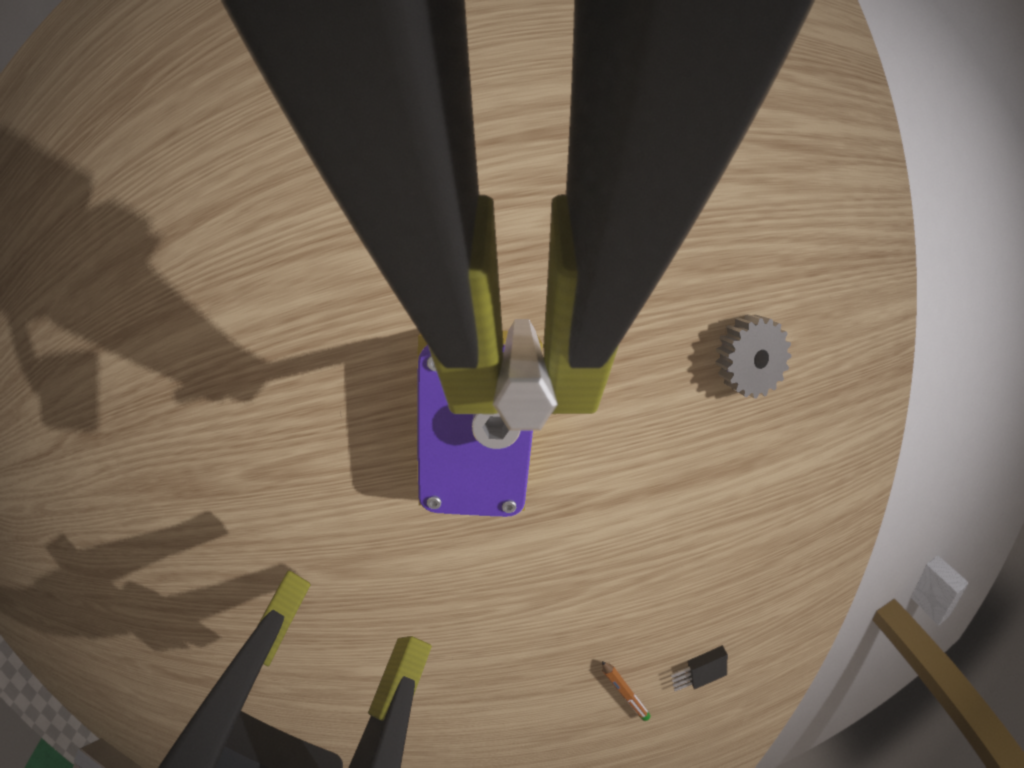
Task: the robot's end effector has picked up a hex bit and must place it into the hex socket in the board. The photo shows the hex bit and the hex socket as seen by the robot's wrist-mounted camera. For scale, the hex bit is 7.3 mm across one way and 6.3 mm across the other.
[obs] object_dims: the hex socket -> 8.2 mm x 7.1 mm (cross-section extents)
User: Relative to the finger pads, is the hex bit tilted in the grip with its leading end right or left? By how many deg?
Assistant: 0.5° left
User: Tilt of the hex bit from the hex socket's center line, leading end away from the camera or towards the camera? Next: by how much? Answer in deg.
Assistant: 3.3° away
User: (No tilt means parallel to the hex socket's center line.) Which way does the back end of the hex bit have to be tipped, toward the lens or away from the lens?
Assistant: Away from the lens
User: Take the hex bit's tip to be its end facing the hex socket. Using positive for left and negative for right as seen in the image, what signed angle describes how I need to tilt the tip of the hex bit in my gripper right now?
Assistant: 3.7°
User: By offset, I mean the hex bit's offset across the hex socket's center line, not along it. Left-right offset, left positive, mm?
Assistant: -11.1 mm
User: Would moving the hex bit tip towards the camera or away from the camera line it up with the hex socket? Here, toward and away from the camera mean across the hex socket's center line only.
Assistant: away
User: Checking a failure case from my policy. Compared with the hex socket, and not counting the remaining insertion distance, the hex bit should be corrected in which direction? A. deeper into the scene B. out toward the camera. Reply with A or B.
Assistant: A
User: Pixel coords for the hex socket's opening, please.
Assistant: [496, 428]
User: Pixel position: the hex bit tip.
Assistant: [521, 330]
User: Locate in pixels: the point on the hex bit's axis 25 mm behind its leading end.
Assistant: [522, 346]
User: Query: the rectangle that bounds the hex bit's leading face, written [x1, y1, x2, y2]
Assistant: [510, 320, 532, 340]
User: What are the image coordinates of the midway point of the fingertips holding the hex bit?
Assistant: [523, 376]
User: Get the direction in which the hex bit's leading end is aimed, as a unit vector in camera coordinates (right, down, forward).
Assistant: [0.02, -0.26, 0.97]
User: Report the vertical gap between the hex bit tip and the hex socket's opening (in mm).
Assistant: 0.4
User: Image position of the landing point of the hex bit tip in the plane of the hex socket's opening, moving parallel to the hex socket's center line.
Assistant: [521, 330]
